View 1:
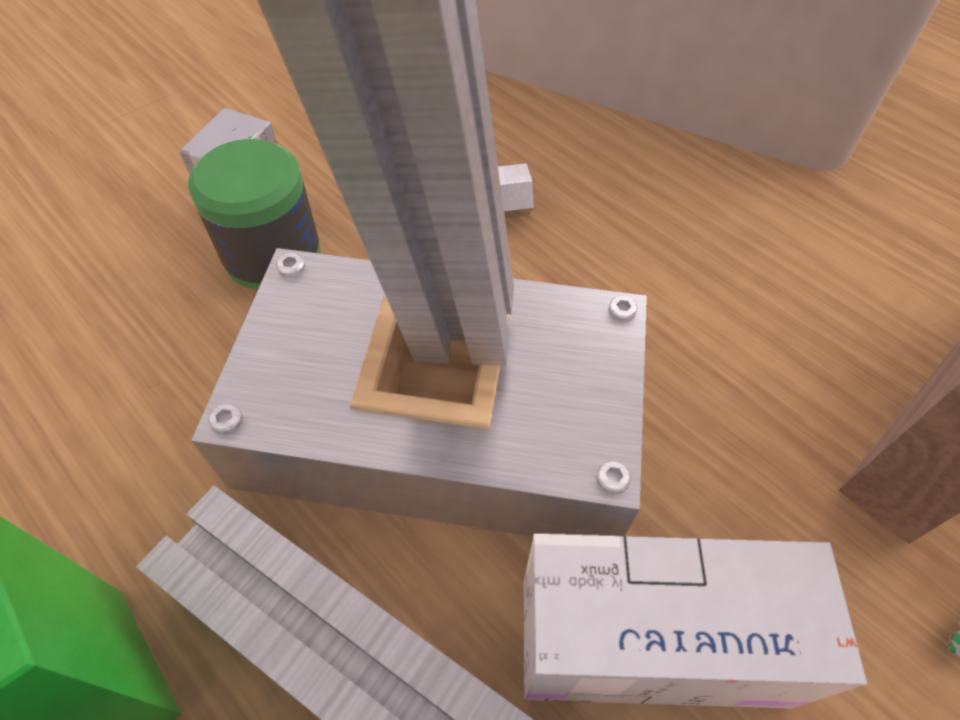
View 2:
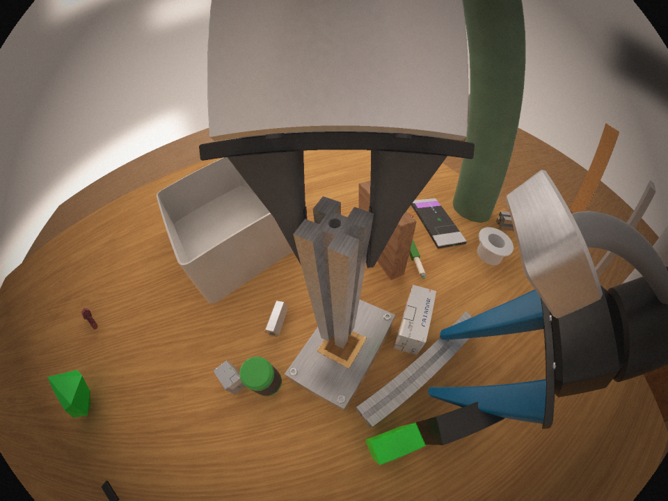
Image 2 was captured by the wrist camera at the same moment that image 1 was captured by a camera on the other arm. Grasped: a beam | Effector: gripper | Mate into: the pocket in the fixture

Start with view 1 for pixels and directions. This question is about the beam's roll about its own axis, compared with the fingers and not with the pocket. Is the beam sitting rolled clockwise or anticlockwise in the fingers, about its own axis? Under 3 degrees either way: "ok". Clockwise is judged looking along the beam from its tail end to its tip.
clockwise
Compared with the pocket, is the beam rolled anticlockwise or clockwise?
anticlockwise
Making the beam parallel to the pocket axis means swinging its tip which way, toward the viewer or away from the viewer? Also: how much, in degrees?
toward, 5 degrees
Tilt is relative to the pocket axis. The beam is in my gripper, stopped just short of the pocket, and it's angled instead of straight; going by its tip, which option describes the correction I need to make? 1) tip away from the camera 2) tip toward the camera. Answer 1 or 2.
2
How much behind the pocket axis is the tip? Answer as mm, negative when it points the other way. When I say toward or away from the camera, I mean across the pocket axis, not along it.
+5.6
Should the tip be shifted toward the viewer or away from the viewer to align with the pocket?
toward
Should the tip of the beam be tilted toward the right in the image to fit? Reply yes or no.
no
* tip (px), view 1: (465, 323)
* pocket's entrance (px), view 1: (433, 356)
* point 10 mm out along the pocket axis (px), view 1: (430, 329)
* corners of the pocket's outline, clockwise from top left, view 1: (397, 313), (486, 325), (471, 403), (375, 389)
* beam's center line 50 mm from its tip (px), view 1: (420, 155)
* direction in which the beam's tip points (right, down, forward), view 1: [0.12, 0.47, 0.87]
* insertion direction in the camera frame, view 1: [-0.01, 0.55, 0.83]
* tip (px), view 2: (337, 332)
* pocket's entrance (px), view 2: (342, 344)
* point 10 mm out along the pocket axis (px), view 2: (341, 339)
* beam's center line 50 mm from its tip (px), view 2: (337, 311)
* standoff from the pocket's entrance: 3.8 mm
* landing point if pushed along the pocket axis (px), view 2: (338, 334)
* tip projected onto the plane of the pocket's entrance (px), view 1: (465, 333)
